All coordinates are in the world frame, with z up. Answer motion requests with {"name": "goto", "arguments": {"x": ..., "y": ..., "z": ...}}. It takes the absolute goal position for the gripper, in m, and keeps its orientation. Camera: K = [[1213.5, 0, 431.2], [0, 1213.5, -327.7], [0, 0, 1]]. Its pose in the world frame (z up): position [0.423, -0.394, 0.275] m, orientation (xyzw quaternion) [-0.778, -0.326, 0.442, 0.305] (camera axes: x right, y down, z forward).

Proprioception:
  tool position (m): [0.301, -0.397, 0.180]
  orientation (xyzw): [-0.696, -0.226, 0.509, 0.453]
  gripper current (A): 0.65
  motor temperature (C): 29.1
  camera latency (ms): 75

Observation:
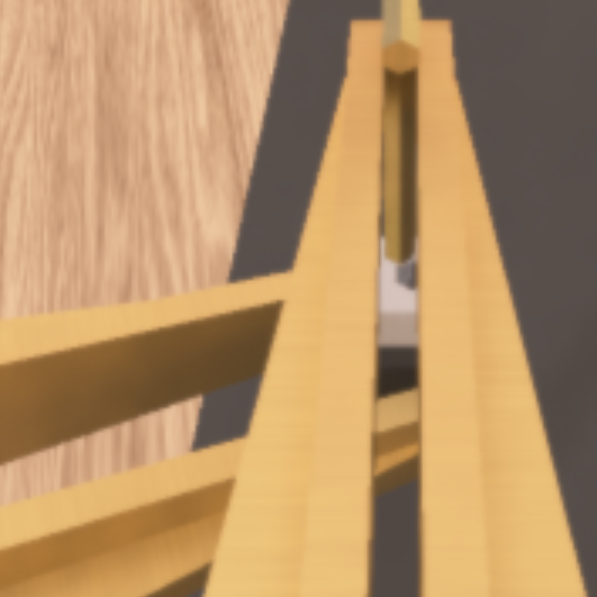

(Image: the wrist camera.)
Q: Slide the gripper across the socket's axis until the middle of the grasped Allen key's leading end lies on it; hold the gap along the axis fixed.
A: {"name": "goto", "arguments": {"x": 0.299, "y": -0.394, "z": 0.179}}
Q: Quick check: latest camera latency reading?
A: 75 ms
